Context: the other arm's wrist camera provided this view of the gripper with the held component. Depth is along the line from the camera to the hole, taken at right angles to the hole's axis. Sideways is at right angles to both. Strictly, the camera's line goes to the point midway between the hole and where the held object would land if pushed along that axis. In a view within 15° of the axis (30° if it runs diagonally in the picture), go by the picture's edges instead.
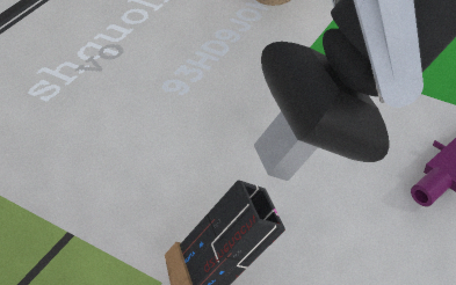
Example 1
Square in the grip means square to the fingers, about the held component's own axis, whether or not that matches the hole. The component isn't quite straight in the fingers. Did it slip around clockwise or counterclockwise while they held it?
It slipped around counterclockwise, 14 degrees.
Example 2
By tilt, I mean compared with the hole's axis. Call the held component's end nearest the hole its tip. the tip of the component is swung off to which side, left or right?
right
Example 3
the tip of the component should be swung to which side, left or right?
left
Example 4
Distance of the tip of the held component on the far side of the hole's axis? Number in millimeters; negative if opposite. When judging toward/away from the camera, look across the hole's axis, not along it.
2
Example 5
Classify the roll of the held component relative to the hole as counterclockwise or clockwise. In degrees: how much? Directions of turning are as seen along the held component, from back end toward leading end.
2 degrees clockwise
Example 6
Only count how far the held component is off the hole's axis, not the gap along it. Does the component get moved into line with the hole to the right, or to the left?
right
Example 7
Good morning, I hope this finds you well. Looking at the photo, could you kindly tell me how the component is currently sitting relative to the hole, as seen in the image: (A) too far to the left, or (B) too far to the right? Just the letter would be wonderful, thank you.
A
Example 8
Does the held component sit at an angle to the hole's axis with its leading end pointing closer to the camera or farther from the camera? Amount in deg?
2 degrees farther
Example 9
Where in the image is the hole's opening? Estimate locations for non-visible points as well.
(262, 203)
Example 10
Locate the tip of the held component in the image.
(270, 163)
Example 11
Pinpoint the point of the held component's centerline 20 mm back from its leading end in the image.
(312, 114)
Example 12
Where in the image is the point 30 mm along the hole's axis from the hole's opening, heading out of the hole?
(328, 133)
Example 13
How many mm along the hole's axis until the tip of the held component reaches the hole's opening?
10 mm
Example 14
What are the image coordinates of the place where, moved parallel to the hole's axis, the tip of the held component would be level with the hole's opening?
(248, 186)
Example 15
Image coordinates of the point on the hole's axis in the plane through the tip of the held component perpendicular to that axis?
(284, 180)
